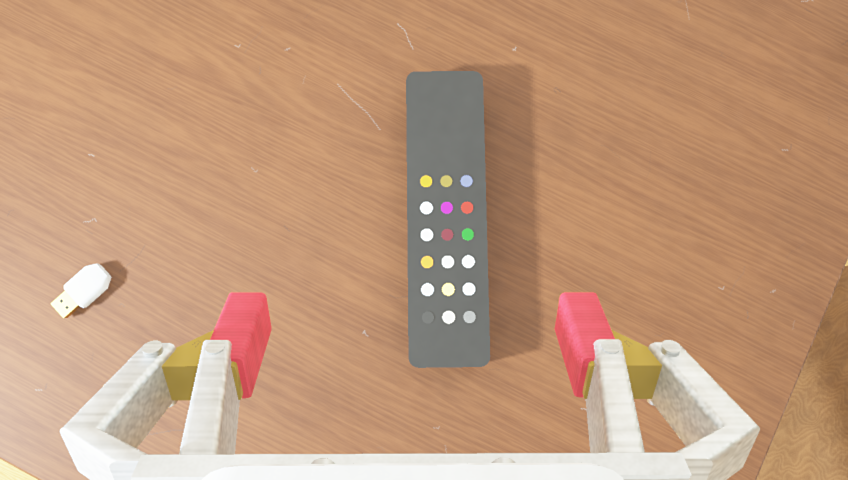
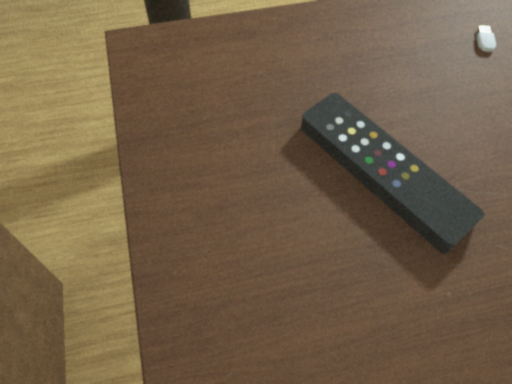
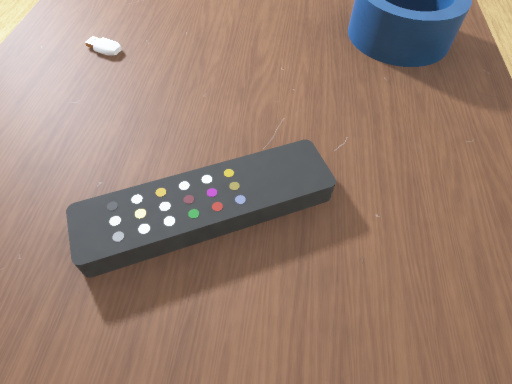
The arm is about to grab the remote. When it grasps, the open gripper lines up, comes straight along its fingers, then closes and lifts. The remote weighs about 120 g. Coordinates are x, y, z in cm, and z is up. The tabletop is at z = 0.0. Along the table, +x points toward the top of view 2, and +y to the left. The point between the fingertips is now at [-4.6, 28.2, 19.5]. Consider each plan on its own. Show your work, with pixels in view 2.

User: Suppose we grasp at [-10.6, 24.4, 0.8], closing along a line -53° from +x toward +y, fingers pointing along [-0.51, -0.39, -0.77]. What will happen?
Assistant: Open fingertips: [368, 194] and [432, 148]
Their height above the table: 0.8 cm
Way in: clear.
The fingers overlap it by 1.8 cm from their tips.
Width at the pads: 4.7 cm
Once gripped, the pads press on it head-on.
Weight: about 120 g
Center of mass: [385, 167]
The pads can hold that.
Answer: It's held firmly, and lifts cleanly.

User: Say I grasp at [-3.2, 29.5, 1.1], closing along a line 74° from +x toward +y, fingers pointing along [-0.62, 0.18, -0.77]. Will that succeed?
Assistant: Open fingertips: [298, 94] and [380, 114]
Their height above the table: 1.1 cm
Way in: clear.
The fingers overlap it by 1.0 cm from their tips.
They meet a corner or a slope.
That's too steep for friction to hold.
Answer: No
